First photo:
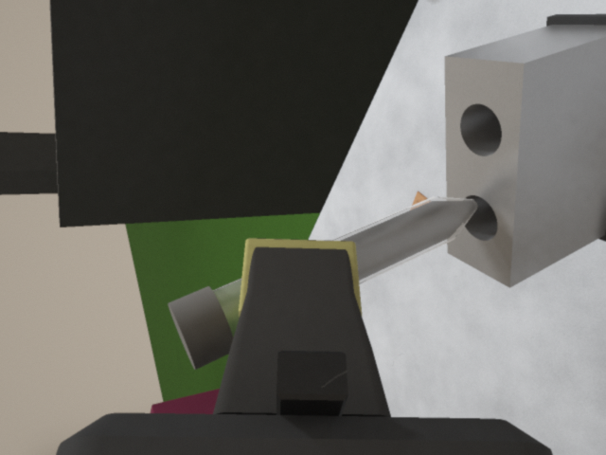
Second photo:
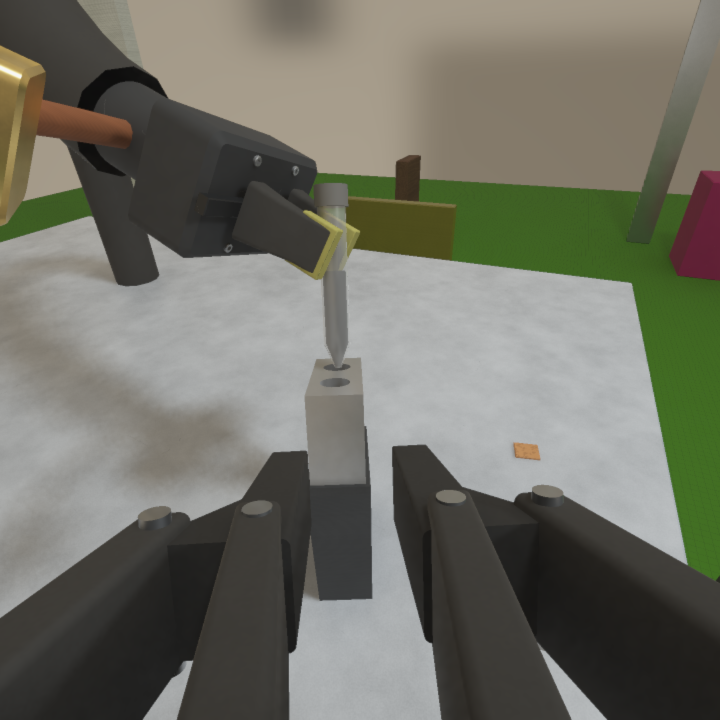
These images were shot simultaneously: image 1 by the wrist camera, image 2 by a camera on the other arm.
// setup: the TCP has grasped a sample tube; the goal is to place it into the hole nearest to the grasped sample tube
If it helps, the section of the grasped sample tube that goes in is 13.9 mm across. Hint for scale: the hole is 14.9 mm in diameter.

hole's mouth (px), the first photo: [478, 218]
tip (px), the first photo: [473, 204]
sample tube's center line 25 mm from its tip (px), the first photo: [407, 234]
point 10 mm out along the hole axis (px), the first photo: [453, 229]
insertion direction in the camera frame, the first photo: [0.87, -0.35, 0.35]
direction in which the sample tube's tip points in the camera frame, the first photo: [0.87, -0.35, 0.35]
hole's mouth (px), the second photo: [337, 367]
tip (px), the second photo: [338, 367]
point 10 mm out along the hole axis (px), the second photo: [336, 349]
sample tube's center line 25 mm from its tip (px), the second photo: [336, 321]
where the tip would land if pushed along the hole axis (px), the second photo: [338, 369]
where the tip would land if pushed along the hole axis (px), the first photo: [476, 203]

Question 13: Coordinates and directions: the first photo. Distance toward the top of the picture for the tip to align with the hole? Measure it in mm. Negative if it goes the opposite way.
-4.3

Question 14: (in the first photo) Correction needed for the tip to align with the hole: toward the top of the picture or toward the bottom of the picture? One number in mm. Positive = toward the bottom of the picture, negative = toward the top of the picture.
4.3
